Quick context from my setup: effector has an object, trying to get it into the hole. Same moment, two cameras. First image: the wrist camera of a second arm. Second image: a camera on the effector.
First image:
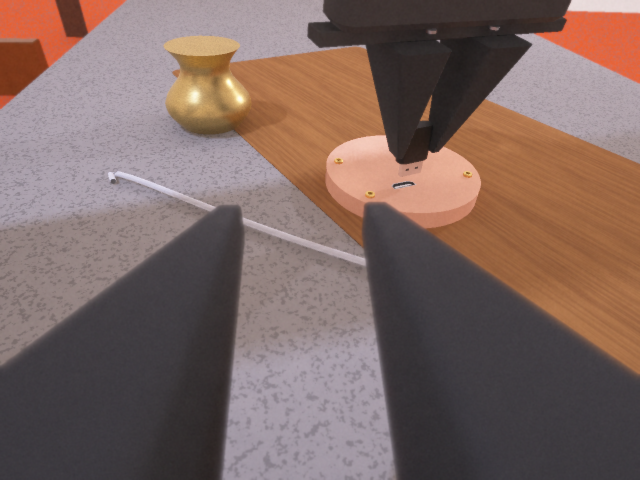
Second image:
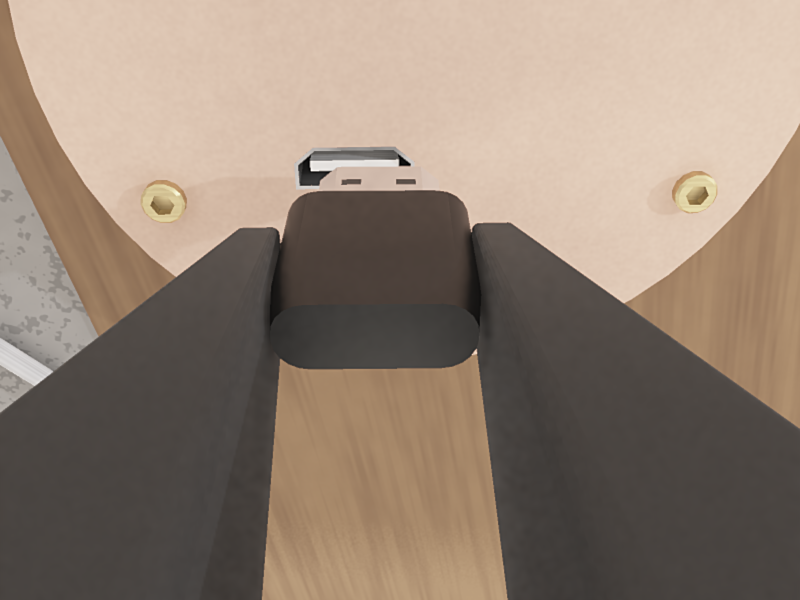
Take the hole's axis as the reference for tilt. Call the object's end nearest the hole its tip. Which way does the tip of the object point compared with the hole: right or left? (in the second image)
Right
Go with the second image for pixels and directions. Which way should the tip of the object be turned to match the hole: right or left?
Left
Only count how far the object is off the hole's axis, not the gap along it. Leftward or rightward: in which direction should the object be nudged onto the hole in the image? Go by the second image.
Leftward
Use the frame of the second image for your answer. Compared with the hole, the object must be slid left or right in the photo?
Left
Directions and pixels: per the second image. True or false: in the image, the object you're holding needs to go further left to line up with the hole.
True
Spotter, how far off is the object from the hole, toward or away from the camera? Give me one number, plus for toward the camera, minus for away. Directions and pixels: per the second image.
+1.1 mm
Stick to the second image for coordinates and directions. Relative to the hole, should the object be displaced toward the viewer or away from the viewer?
Away from the viewer
